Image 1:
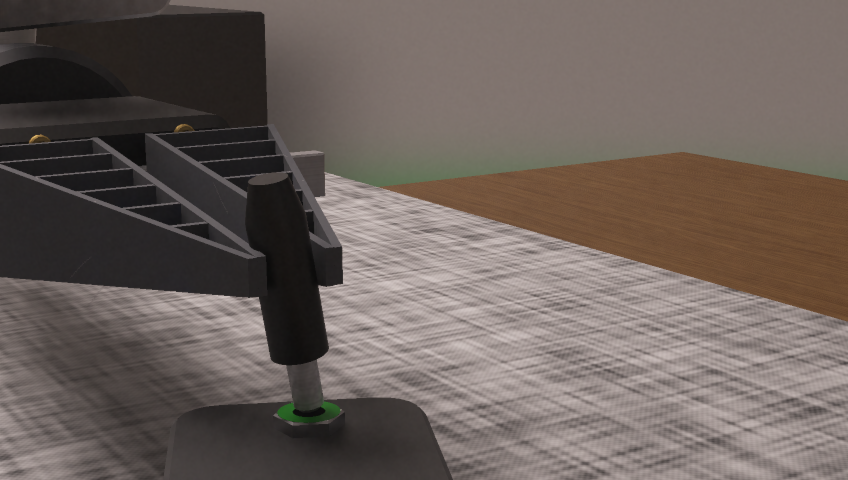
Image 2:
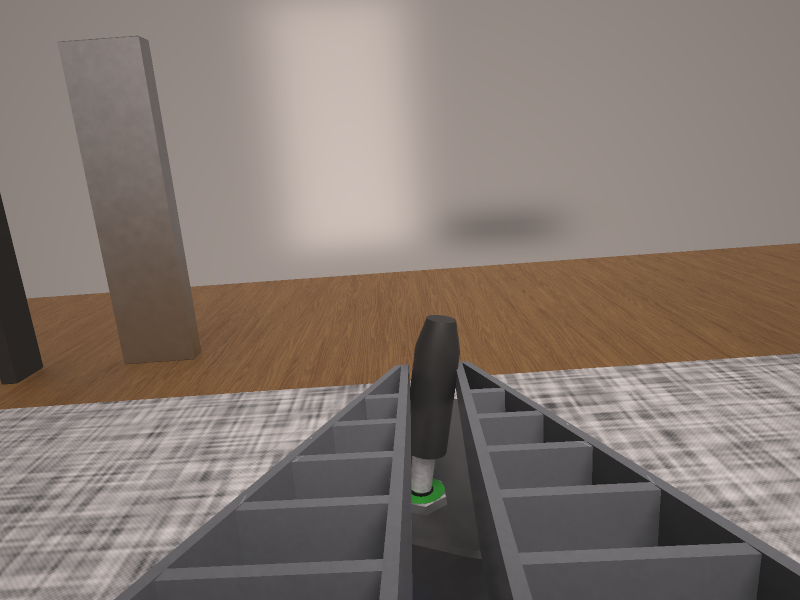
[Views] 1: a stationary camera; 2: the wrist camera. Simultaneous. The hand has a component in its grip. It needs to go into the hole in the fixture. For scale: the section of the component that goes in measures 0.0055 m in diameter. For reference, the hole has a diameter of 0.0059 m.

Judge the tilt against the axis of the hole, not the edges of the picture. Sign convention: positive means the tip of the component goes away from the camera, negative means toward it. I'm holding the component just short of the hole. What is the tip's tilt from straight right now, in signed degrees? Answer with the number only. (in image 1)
6
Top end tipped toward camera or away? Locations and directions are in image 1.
toward
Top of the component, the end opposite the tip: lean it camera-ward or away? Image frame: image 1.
Away
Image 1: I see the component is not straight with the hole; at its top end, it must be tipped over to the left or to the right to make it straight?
It must be tipped to the right.
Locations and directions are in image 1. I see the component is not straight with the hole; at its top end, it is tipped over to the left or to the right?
It is tipped to the left.
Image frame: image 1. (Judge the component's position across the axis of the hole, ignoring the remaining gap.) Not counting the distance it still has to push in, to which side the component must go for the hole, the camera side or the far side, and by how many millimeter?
To the camera side, 0.7 mm.
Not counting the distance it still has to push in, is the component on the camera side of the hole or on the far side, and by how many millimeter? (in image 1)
On the far side, 0.7 mm.
